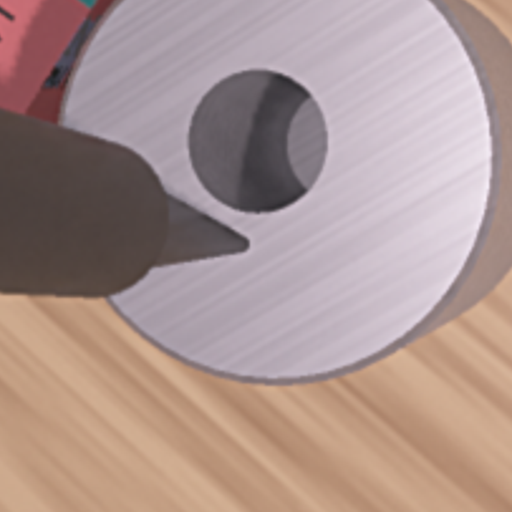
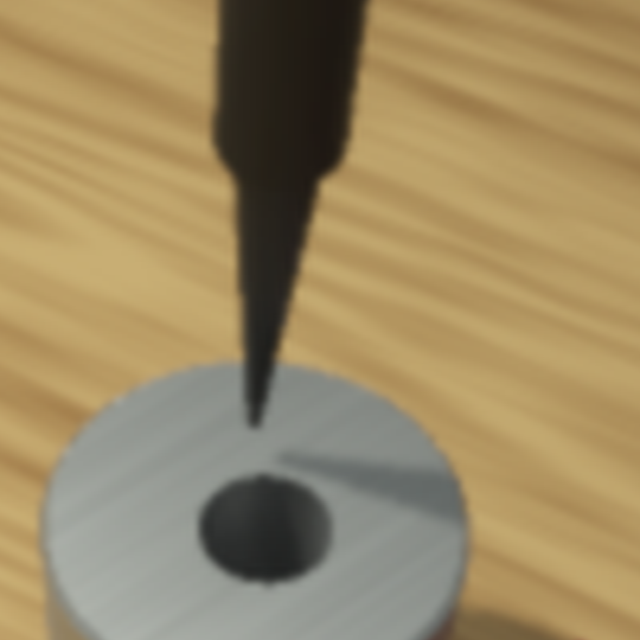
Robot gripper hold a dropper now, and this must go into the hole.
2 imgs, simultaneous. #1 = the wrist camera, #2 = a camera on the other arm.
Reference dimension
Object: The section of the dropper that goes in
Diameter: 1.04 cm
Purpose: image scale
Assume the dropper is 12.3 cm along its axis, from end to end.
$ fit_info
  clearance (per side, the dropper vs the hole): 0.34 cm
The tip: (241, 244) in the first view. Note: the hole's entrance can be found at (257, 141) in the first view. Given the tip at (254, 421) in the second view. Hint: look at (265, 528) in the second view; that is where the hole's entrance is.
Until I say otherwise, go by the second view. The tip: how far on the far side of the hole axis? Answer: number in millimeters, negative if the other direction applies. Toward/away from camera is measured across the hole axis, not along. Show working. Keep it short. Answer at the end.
The second view: tip at (254, 421), hole at (265, 528)
The first view: tip at (241, 244), hole at (257, 141)
Let g be the gap along the axis, d the offset away from the second view's camera, and s the offset to the right in the second view
s ≈ -2.5 mm
In the second view it looks 13.3 mm out along the axis: 0.6 g + 0.8 d + 0.01 s = 13.3
In the first view it looks 11.9 mm across the axis (down is positive): 0.98 d - 0.19 s = 11.9
Solving: g = 6.7 mm, d = 11.7 mm
Answer: 11.7
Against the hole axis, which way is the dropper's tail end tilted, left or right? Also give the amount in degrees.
right, 1 degree
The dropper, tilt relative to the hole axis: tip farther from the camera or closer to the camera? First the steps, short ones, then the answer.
Tip at (254, 421)
50 mm back along its center line: (280, 143)
If it were straight, that would be at (275, 111)
The difference has a component of 29.9 px closer to the camera
At about 6.68 px/mm, that's 29.9 / 6.68 = 4.5 mm
Its tail end leans asin(4.5 / 50) = 5° that way, so its tip points farther from the camera
Answer: farther
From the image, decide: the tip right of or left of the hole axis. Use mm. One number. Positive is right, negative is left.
-2.5
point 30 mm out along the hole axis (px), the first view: (182, 139)
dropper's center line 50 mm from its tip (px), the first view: (96, 219)
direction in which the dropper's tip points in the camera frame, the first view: [0.32, 0.08, 0.95]
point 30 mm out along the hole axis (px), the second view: (279, 368)
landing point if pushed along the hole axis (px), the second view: (251, 455)
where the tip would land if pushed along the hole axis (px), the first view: (256, 241)
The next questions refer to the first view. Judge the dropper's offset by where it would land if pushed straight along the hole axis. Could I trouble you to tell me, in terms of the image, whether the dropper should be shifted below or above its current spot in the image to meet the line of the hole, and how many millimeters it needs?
Above, 11.9 mm
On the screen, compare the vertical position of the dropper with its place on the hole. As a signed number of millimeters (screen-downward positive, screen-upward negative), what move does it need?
-11.9 mm
